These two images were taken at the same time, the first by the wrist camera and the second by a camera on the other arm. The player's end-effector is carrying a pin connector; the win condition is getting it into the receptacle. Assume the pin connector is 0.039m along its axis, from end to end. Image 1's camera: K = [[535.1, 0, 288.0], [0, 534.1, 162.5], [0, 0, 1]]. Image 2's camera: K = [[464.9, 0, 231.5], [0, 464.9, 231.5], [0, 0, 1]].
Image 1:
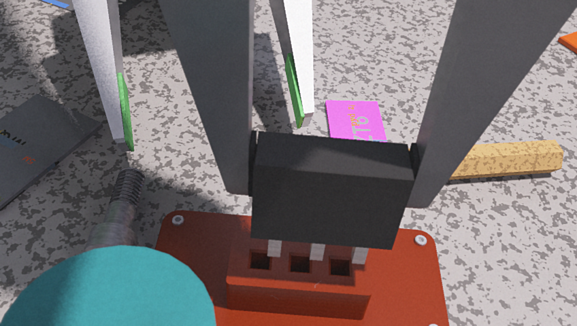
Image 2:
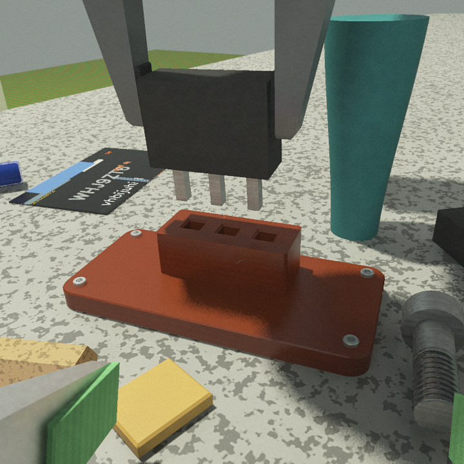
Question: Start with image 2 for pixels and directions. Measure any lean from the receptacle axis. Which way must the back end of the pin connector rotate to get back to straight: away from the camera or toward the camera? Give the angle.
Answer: Away from the camera, 3°
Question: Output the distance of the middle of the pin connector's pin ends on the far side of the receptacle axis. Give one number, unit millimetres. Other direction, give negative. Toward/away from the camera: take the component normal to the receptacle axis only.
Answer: +3
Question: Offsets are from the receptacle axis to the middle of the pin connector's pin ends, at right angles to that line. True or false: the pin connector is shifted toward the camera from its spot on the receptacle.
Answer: False
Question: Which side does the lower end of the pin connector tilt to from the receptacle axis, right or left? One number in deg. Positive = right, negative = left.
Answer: +2
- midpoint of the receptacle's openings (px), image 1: [300, 262]
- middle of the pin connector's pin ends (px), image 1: [316, 255]
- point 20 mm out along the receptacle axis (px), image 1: [306, 221]
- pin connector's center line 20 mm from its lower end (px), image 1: [324, 207]
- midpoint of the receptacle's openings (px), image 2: [228, 229]
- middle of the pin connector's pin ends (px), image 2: [218, 202]
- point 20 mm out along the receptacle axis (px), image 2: [226, 168]
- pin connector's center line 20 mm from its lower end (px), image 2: [213, 141]
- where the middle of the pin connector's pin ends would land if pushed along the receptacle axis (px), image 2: [219, 224]
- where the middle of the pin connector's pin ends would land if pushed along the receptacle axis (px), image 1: [313, 269]
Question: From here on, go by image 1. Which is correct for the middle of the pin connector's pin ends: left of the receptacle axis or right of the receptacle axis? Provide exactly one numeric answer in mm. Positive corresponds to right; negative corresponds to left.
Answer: +4
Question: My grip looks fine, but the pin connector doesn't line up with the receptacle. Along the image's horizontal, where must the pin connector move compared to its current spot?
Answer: To the left of it.
